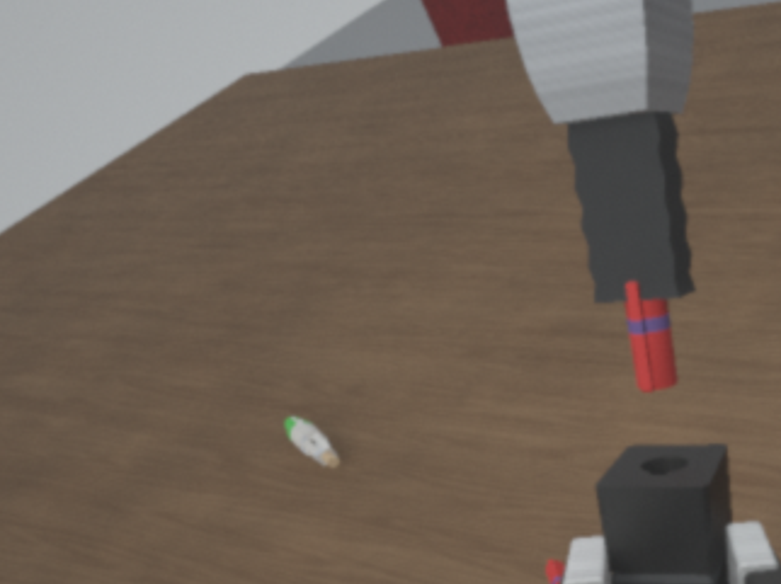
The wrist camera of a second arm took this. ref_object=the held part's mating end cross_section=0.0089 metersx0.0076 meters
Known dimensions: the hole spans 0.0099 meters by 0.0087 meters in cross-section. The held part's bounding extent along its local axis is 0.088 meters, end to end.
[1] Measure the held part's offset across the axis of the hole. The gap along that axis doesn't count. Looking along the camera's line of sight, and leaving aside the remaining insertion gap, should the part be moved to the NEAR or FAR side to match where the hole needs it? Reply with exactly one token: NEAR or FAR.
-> NEAR
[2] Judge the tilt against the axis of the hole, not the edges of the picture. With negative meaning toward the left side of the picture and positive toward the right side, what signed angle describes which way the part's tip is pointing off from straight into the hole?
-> +2°
